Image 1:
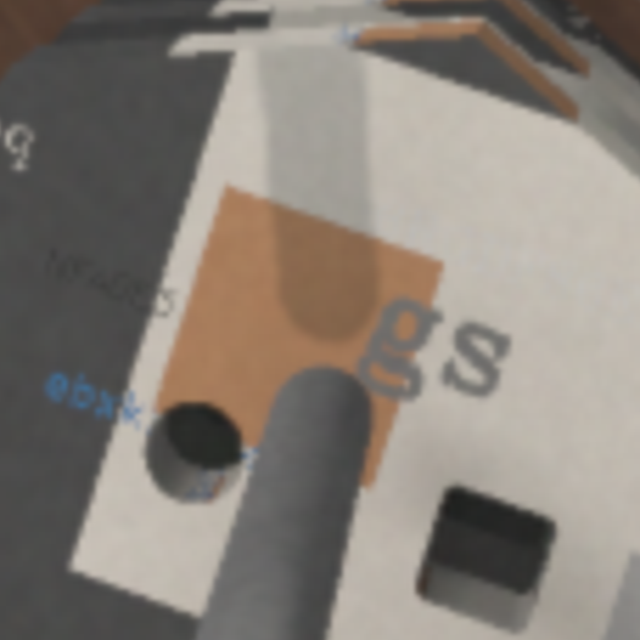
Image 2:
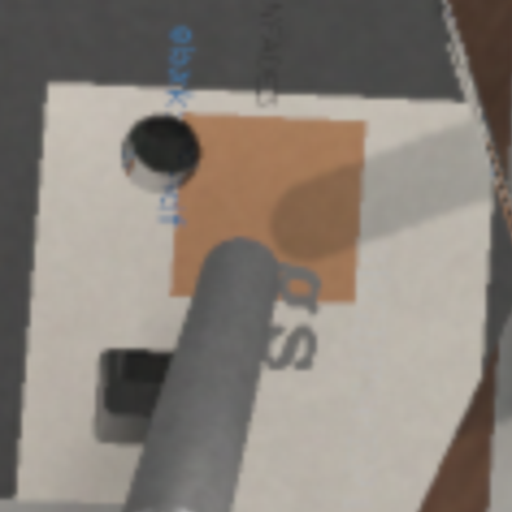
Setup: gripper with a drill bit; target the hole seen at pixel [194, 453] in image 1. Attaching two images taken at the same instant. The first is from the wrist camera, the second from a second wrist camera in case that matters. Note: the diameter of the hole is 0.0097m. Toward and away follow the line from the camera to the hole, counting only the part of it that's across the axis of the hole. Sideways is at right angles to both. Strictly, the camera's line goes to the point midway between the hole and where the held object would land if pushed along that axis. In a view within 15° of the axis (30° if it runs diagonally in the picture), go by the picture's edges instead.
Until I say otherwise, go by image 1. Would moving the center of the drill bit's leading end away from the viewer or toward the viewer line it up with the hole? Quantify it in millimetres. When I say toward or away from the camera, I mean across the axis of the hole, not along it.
away, 13 mm
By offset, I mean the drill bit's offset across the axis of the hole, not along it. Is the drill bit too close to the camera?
Yes.
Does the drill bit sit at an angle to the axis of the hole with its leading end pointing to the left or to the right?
left
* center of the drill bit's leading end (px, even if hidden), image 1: [323, 411]
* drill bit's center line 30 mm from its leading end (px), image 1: [265, 625]
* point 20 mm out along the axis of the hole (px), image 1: [126, 573]
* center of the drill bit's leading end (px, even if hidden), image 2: [241, 272]
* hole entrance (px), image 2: [160, 153]
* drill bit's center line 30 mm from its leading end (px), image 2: [197, 435]
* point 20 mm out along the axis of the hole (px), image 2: [130, 220]
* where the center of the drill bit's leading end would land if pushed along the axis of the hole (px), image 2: [247, 248]
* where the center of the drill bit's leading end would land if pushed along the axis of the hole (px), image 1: [339, 377]
